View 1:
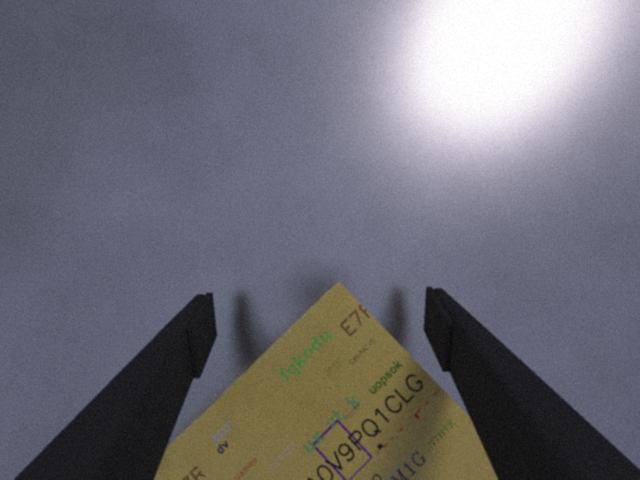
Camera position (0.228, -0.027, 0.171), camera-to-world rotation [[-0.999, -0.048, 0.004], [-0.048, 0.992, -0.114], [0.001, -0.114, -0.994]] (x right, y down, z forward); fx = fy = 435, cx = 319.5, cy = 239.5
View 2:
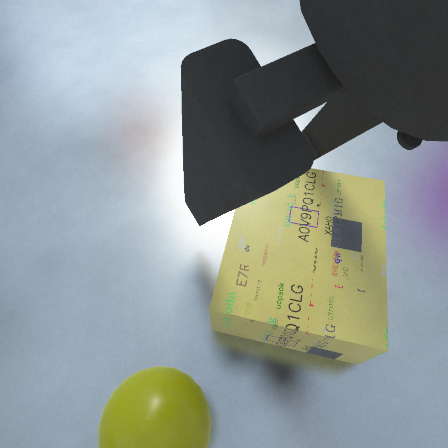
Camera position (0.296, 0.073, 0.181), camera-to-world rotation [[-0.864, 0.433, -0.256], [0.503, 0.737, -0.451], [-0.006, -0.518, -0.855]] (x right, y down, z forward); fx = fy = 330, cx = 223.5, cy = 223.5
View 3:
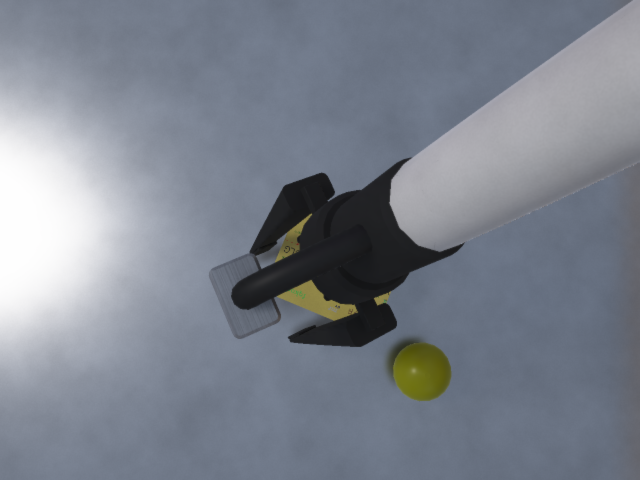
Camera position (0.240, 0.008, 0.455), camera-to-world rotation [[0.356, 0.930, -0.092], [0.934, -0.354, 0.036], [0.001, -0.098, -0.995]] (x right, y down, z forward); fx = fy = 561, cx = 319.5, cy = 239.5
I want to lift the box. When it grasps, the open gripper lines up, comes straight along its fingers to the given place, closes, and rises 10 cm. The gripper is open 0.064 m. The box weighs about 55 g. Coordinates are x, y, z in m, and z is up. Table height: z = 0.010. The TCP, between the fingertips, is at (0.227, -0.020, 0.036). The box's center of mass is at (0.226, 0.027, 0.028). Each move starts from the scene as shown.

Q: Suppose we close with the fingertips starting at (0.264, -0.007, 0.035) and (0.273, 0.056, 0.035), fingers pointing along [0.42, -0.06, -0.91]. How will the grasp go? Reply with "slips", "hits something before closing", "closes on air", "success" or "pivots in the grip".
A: slips

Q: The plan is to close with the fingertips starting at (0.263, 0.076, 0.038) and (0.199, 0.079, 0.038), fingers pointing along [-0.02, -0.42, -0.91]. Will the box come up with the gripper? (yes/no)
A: no
